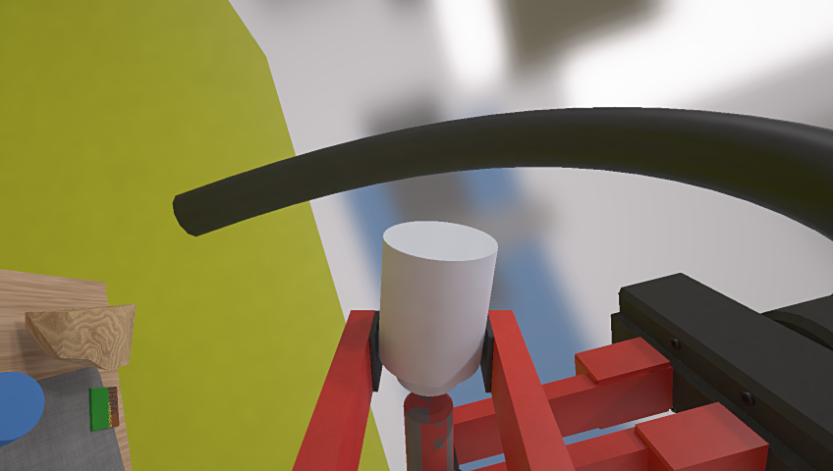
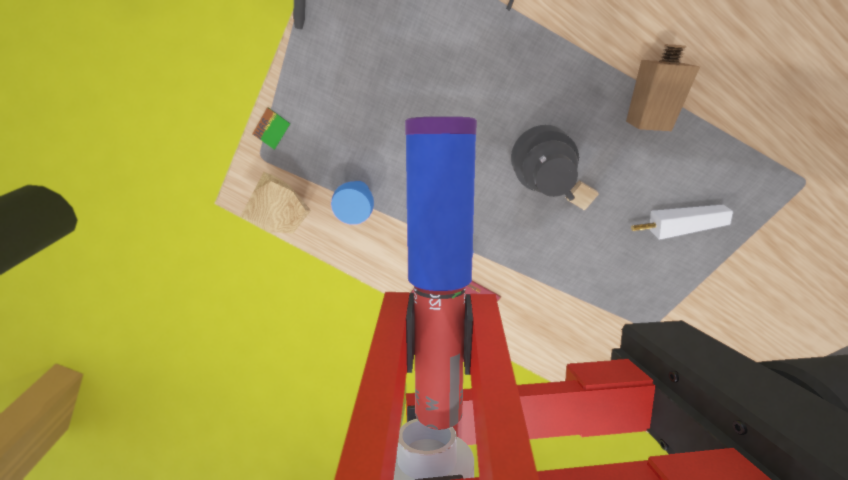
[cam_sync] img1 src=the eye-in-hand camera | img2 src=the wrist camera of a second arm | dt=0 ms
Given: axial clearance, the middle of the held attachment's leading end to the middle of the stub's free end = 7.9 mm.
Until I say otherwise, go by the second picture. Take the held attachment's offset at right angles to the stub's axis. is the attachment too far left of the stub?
yes

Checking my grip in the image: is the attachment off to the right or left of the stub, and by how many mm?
Left, 4.8 mm

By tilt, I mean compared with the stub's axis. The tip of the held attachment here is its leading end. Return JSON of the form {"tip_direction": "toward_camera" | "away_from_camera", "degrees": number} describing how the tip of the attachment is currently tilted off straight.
{"tip_direction": "away_from_camera", "degrees": 6}
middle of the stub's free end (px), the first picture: [428, 400]
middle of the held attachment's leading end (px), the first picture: [427, 373]
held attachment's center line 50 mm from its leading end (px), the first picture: [439, 250]
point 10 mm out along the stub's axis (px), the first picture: [427, 377]
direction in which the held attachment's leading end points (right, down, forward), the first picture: [-0.07, 0.94, 0.33]
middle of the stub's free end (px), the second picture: [438, 416]
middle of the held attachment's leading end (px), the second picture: [426, 434]
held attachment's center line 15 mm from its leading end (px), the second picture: [427, 469]
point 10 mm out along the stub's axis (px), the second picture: [438, 438]
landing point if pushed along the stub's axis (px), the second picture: [426, 417]
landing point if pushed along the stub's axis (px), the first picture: [427, 390]

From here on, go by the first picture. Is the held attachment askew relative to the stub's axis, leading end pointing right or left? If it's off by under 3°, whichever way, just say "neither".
left

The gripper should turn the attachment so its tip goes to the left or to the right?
So the tip goes to the right.
